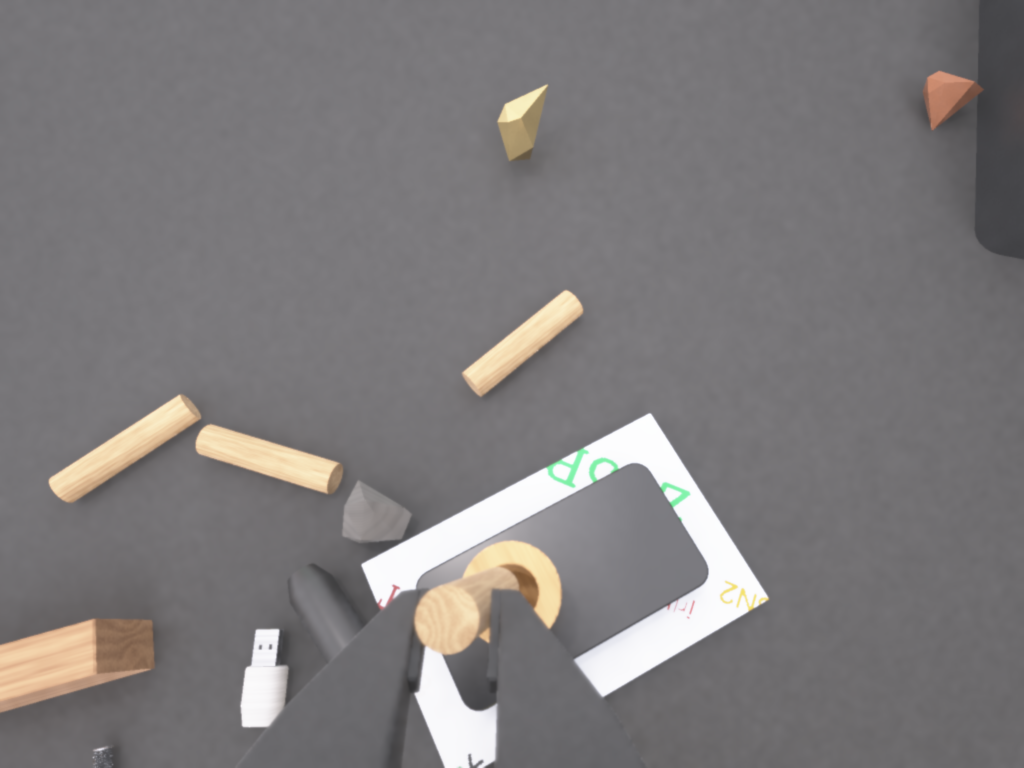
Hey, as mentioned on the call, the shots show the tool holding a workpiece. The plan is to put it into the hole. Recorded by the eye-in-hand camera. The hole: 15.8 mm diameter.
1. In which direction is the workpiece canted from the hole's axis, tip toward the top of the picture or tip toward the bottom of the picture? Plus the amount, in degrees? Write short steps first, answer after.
Tip at [497, 590]
50 mm back along its center line: [453, 615]
If it were straight, that would be at [478, 575]
The difference has a component of 40.2 px toward the bottom of the picture
At about 5.4 px/mm, that's 40.2 / 5.4 = 7.4 mm
Its back end leans asin(7.4 / 50) = 9° that way, so its tip points toward the top of the picture
Answer: up, 9°

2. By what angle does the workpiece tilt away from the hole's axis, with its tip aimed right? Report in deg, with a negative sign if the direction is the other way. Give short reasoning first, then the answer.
Tip at [497, 590]
50 mm back along its center line: [453, 615]
If it were straight, that would be at [478, 575]
The difference has a component of 24.2 px left
At about 5.11 px/mm, that's 24.2 / 5.11 = 4.7 mm
Its back end leans asin(4.7 / 50) = 5° that way, so its tip points right
Answer: 5

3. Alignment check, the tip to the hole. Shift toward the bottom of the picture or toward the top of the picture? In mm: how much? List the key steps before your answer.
Tip at [497, 590], hole at [510, 592]
Gap along the axis ≈ 5.1 mm
Pushed straight in, it lands at [498, 591]
Its miss has a component of 1.6 px toward the top of the picture
Scale that way ≈ 3.75 px/mm
Offset = 1.6 / 3.75 = 0.4 mm
Answer: down, 0.4 mm

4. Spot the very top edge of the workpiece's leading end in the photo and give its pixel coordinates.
[496, 567]

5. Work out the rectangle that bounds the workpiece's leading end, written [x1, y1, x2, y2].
[475, 567, 519, 613]

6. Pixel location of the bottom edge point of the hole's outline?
[510, 622]

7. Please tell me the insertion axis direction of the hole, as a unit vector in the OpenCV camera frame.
[0.04, 0.36, 0.93]

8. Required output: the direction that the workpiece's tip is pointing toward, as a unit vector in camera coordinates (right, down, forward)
[0.13, 0.21, 0.97]

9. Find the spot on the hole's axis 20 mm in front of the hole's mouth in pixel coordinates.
[506, 588]
